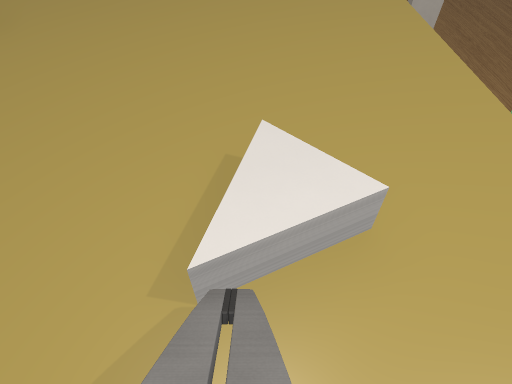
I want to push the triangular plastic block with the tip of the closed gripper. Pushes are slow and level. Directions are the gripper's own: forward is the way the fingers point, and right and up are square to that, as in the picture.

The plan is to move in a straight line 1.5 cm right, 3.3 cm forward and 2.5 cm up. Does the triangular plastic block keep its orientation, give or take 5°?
No.
